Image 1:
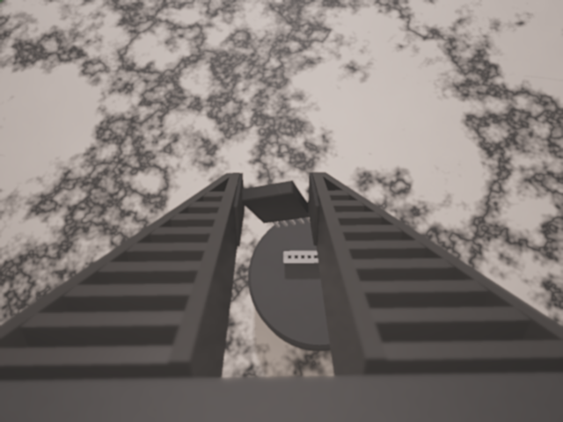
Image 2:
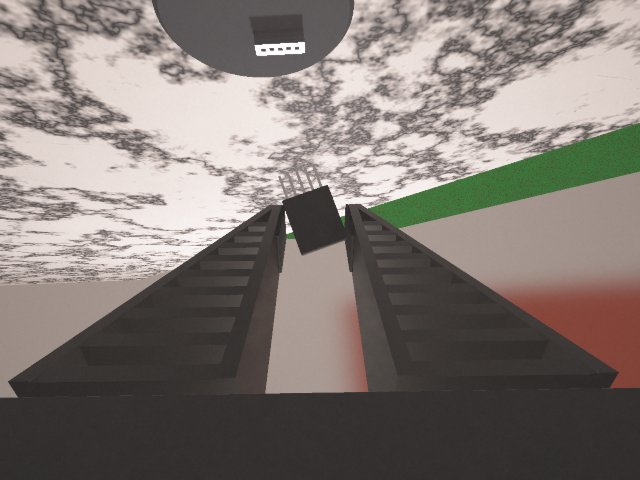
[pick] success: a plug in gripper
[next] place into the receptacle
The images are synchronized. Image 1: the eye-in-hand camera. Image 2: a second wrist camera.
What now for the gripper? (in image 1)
Tilt the plug's rear end 15 deg right, pivoting on its tip. Shift the plug 2.0 mm right and 0.9 mm away from the camera. Then slide it straight in.
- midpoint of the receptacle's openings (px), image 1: (302, 256)
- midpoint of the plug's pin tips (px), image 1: (294, 224)
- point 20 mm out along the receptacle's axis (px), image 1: (301, 240)
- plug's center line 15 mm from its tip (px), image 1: (277, 204)
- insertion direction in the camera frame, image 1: [0.07, 0.39, 0.92]
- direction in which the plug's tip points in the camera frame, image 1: [0.33, 0.38, 0.87]
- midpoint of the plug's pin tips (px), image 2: (296, 170)
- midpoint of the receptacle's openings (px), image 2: (280, 49)
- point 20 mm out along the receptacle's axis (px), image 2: (284, 110)
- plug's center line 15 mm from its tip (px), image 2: (314, 218)
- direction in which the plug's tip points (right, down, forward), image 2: [-0.35, -0.93, 0.12]
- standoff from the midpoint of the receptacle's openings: 39.1 mm
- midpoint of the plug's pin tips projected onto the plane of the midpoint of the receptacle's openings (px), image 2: (286, 46)
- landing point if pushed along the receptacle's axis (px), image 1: (297, 259)
